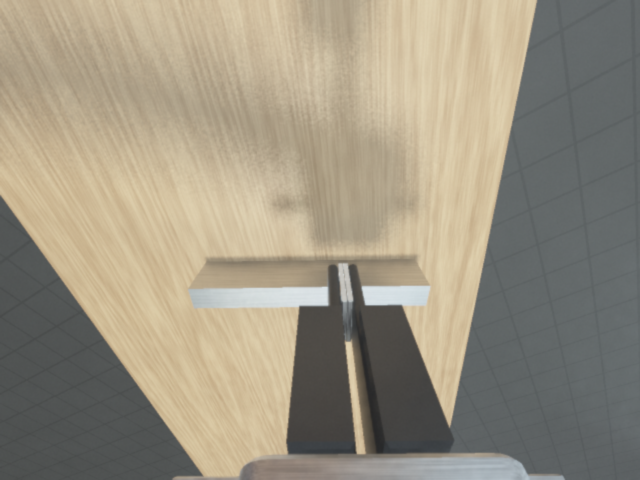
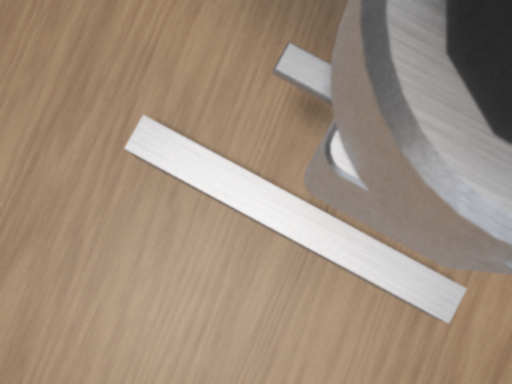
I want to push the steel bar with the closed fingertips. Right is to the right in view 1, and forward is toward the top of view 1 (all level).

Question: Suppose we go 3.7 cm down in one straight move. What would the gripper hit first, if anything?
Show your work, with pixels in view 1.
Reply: Path of the gripper's tip: (341, 282) to (337, 245)
Height above the table: 5.6 cm to 1.9 cm
Nothing is in the way.
Answer: Nothing
